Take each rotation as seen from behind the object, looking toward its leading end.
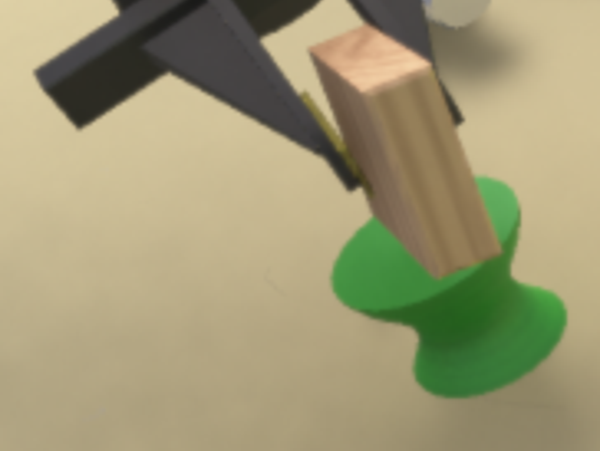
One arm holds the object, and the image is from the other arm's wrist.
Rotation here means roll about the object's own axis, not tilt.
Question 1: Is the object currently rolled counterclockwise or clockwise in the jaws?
Counterclockwise
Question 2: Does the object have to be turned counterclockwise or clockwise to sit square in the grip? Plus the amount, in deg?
12 degrees clockwise
